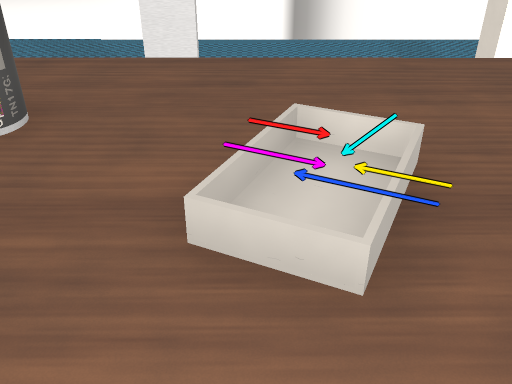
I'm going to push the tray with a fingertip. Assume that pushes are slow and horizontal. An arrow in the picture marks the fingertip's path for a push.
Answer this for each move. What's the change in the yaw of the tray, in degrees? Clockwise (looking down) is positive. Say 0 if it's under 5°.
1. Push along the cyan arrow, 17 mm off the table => 0
